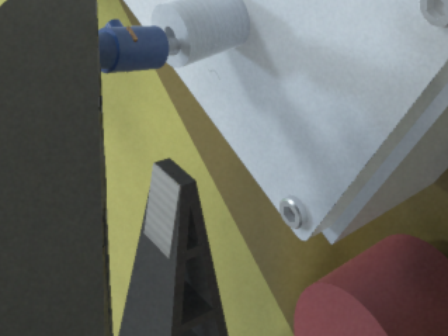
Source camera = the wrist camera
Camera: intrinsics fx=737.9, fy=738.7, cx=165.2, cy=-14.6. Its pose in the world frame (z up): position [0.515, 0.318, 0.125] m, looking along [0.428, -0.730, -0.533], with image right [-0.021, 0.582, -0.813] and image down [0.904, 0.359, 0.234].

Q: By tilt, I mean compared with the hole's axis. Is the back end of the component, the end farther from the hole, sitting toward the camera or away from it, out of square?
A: Toward the camera
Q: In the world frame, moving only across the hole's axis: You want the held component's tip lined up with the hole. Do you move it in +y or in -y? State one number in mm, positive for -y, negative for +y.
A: 3.5
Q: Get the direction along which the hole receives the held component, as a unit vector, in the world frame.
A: [0.00, 0.00, -1.00]
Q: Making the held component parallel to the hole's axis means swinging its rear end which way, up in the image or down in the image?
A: Down
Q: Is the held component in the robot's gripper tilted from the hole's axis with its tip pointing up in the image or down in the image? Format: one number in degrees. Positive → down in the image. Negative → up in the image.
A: 11.6
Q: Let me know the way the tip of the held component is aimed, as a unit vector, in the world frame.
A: [0.27, -0.04, -0.96]
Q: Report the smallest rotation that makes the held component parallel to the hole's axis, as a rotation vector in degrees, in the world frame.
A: [2, 16, 0]
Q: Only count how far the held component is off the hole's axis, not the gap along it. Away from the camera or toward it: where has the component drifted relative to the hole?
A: Toward it
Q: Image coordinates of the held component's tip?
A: (174, 46)
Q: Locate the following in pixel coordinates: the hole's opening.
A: (169, 35)
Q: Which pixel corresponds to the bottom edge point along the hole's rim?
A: (172, 44)
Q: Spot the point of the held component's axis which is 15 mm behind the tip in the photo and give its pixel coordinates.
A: (113, 49)
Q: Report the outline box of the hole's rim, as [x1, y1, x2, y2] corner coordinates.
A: [164, 26, 175, 44]
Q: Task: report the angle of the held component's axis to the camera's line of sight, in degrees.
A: 48.4°
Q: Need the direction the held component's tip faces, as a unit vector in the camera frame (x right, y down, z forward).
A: [0.75, 0.01, 0.66]
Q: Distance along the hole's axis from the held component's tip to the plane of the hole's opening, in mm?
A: 1.3 mm
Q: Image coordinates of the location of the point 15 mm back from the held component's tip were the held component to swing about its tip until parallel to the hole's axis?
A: (109, 68)
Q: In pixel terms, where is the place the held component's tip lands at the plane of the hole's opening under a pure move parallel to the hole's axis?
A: (179, 44)
